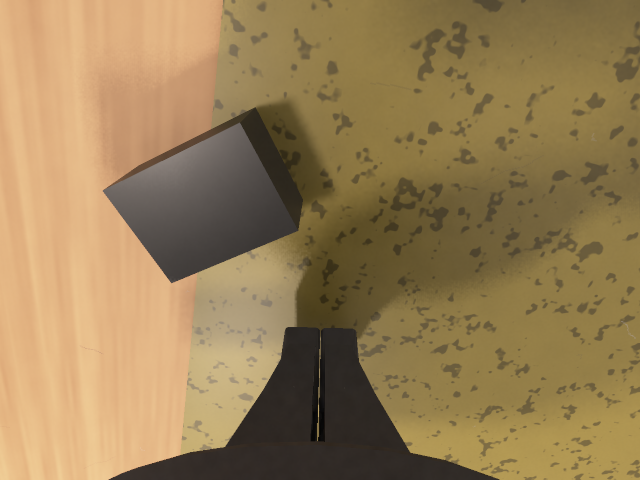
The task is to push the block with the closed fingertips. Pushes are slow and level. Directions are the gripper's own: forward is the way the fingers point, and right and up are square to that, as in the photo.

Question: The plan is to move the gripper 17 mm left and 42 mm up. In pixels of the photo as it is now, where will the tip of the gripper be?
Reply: (245, 199)

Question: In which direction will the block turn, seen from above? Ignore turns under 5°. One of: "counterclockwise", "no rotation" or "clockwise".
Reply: counterclockwise
